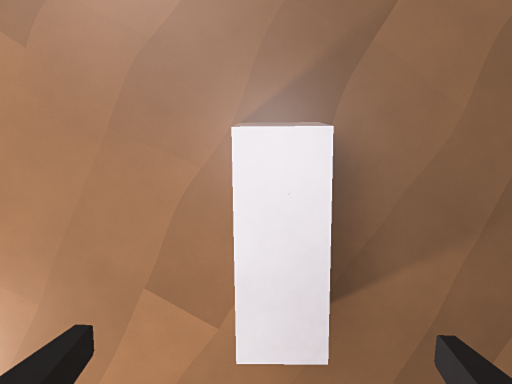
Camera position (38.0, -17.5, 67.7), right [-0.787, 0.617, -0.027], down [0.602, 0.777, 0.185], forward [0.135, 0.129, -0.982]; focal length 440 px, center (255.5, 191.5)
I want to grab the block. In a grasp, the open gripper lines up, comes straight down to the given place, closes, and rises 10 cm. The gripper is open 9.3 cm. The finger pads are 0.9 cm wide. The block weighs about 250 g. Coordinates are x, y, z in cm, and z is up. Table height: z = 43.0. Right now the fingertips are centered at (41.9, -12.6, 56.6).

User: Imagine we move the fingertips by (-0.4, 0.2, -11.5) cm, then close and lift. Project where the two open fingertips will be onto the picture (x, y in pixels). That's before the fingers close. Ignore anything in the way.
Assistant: (185, 225) and (362, 230)

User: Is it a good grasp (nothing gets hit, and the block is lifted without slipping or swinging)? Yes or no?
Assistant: Yes
